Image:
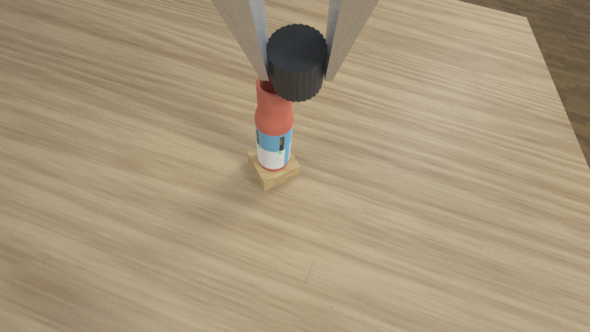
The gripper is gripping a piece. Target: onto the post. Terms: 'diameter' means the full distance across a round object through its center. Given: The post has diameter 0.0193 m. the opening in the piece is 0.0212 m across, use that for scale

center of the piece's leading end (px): [297, 80]
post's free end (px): [275, 83]
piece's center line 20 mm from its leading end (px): [296, 48]
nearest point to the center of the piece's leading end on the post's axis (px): [275, 73]
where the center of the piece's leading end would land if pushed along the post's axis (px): [296, 89]
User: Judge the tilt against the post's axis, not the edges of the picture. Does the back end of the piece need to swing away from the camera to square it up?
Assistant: Yes
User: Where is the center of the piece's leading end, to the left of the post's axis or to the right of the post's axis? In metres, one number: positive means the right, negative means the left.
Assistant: 0.0108
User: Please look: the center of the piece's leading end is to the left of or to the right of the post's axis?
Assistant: right
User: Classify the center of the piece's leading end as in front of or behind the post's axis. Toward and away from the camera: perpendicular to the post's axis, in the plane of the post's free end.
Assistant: in front
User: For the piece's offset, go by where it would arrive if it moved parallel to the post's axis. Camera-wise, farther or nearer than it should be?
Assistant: Nearer
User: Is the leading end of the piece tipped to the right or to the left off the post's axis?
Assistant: right
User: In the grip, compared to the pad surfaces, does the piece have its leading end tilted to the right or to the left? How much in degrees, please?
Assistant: 0.0°
